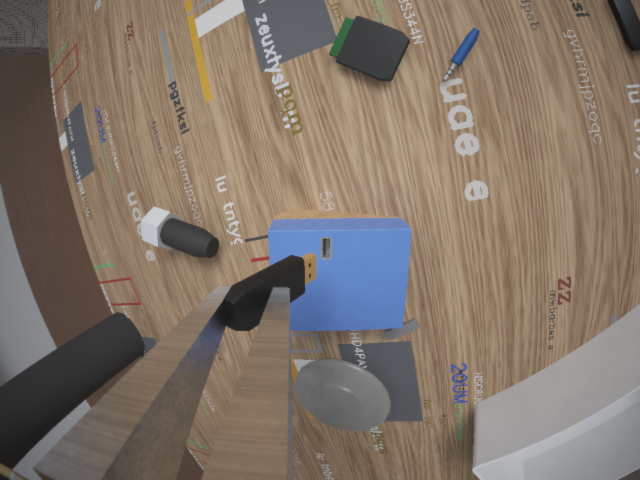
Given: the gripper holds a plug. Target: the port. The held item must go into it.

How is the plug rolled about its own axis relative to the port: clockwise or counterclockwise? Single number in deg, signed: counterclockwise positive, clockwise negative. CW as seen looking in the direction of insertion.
-1
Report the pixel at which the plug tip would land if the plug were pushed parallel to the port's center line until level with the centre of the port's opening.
[314, 236]
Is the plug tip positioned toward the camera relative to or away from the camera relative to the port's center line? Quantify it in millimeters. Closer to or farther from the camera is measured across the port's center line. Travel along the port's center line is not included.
8 mm toward
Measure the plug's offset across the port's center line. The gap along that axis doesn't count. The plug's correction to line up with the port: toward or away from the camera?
Away
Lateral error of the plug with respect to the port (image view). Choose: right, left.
Left
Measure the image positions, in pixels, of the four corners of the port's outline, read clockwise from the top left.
[322, 238], [330, 238], [330, 257], [322, 257]
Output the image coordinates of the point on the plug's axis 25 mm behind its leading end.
[279, 285]
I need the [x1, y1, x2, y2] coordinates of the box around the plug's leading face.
[308, 252, 316, 277]
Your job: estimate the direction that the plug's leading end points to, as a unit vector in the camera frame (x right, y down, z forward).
[0.53, -0.28, 0.80]
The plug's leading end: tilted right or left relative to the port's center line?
Right
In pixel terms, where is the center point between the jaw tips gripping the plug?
[254, 293]
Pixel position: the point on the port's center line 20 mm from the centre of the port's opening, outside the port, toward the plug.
[327, 260]
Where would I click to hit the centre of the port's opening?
[326, 248]
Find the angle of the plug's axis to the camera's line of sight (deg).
40
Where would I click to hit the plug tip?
[312, 265]
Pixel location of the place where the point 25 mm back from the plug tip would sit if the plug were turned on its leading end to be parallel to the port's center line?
[311, 289]
